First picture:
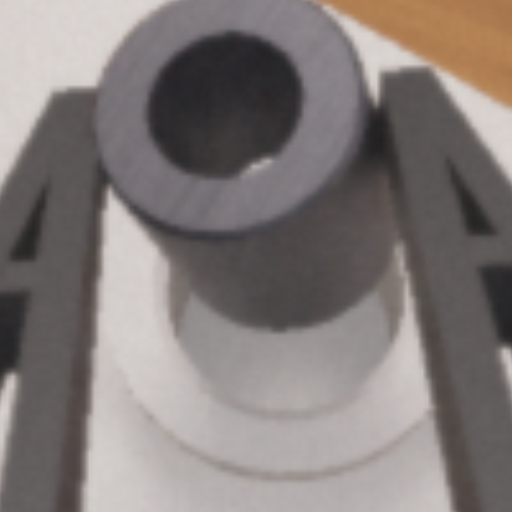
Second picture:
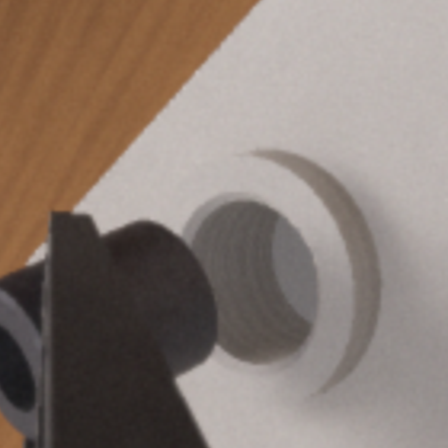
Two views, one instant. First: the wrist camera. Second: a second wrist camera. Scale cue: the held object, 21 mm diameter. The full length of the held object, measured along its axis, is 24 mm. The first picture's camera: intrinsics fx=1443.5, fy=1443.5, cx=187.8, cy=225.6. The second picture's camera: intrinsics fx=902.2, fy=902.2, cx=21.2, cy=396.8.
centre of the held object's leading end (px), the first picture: [284, 217]
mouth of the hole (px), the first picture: [285, 288]
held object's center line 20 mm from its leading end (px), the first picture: [236, 127]
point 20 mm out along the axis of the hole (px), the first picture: [286, 221]
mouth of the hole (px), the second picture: [241, 286]
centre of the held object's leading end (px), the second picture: [162, 296]
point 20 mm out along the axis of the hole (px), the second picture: [134, 319]
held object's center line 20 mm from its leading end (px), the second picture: [37, 354]
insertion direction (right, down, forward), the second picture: [0.80, -0.27, 0.53]
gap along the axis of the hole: 12 mm
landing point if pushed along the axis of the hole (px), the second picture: [226, 277]
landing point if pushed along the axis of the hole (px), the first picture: [283, 259]

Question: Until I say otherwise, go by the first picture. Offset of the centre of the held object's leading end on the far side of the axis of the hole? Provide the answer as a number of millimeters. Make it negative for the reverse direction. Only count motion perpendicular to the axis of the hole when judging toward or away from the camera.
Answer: 3

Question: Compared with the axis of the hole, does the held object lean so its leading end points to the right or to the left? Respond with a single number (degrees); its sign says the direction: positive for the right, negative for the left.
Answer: 11

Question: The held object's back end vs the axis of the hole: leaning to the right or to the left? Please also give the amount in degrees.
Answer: left, 11°

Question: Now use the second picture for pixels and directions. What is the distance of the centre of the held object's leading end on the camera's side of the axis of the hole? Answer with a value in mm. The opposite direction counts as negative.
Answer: -2

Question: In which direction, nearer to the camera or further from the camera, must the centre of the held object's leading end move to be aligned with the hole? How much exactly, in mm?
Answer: nearer, 2 mm

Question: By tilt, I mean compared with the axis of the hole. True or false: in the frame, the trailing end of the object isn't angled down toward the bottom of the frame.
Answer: False

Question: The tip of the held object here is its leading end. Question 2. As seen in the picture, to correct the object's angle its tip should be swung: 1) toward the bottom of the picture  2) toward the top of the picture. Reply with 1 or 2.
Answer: 1

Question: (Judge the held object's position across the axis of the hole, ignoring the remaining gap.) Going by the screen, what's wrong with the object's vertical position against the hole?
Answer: It's high
